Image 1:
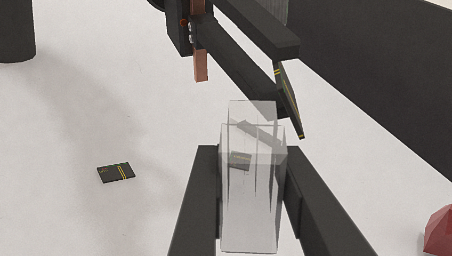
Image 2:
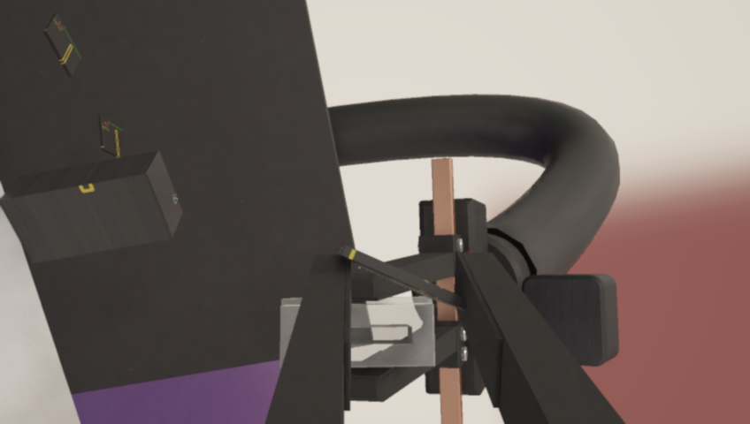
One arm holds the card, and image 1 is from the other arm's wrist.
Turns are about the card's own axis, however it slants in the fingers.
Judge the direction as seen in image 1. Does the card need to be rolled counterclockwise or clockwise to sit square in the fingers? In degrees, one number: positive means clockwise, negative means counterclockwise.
24
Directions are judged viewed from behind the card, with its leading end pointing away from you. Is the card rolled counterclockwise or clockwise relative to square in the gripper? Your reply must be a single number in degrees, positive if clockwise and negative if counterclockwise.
24
